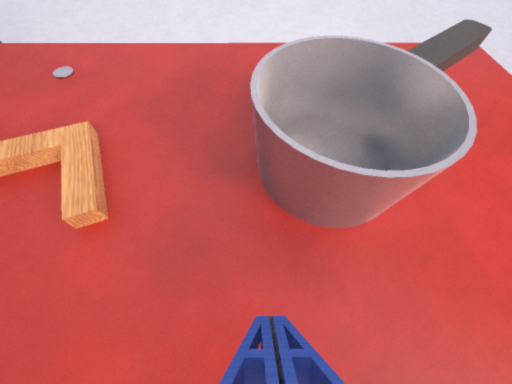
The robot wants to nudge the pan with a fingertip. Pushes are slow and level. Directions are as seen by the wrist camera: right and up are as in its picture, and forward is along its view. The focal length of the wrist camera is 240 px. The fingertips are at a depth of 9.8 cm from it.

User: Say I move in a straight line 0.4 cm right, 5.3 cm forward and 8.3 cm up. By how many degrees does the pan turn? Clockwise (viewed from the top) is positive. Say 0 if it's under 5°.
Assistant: 16

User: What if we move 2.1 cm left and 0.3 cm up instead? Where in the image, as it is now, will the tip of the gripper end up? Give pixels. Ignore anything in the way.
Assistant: (220, 316)

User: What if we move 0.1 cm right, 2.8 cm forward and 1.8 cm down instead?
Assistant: (269, 328)

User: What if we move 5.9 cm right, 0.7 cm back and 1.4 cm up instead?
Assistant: (425, 297)

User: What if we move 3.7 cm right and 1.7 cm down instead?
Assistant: (360, 364)

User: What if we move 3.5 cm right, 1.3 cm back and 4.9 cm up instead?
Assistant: (371, 205)

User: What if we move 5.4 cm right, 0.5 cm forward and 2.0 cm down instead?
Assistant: (396, 364)
